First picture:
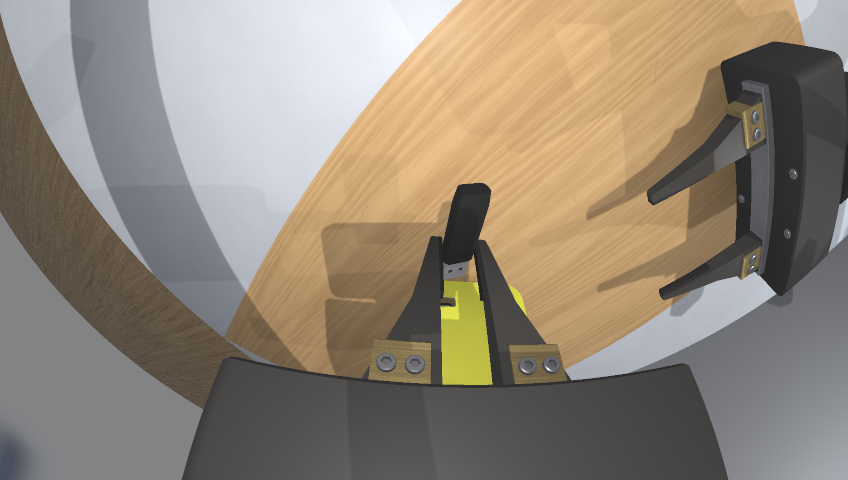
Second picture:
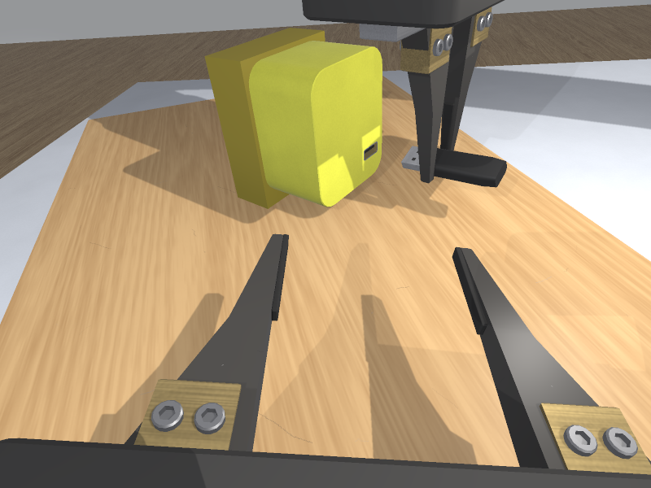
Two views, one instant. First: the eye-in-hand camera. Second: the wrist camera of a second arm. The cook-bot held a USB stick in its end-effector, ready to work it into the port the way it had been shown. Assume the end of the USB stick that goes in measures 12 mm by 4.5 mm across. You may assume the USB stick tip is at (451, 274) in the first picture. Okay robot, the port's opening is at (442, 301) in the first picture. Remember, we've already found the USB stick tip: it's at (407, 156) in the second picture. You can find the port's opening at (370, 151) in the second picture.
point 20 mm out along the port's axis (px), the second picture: (402, 159)

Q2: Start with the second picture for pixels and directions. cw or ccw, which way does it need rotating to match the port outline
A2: cw

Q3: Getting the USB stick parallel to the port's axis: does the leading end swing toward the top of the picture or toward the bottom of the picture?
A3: up

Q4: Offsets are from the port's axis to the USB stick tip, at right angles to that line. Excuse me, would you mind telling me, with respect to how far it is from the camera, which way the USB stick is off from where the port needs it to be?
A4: Too near the camera

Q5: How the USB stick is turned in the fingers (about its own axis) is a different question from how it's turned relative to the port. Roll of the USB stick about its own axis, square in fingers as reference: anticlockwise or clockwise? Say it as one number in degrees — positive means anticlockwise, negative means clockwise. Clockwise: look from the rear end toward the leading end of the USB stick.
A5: 21
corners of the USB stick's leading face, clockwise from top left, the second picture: (411, 145), (413, 151), (402, 168), (400, 161)
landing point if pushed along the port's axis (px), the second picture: (369, 147)

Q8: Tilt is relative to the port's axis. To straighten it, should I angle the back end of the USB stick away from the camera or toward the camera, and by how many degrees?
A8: Away from the camera, 4 degrees

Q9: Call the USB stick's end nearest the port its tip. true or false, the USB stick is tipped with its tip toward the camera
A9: false
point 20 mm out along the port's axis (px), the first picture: (447, 275)
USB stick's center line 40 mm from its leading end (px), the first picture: (469, 206)
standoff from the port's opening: 23.1 mm
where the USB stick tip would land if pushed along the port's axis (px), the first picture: (445, 305)
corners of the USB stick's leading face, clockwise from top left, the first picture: (437, 273), (460, 268), (464, 275), (441, 280)
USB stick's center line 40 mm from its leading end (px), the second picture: (482, 170)
